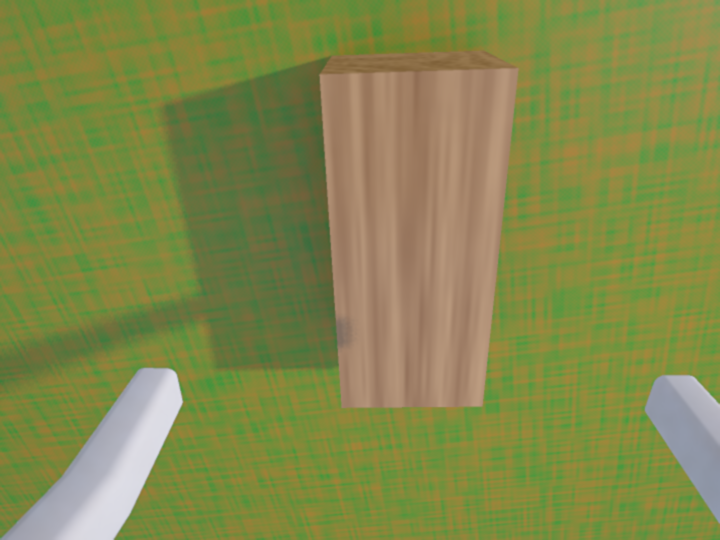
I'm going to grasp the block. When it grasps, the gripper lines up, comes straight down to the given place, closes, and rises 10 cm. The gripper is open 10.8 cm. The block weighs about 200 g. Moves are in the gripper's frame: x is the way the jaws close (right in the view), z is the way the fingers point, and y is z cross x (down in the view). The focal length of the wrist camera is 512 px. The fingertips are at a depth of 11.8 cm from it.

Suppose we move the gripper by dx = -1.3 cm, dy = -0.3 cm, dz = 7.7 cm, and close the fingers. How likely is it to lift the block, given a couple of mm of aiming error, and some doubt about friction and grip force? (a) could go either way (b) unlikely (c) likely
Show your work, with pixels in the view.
Open fingertips: [212, 238] and [511, 241]
Their height above the table: 3.2 cm
Way in: clear.
The fingers overlap it by 1.7 cm from their tips.
Width at the pads: 5.4 cm
Once gripped, the pads press on it head-on.
Weight: about 200 g
Center of mass: [409, 237], 0.4 cm horizontally from the middle of where it's gripped
The pads can hold that.
Answer: c

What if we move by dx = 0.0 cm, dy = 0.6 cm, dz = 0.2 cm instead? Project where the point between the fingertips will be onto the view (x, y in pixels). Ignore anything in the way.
[410, 405]
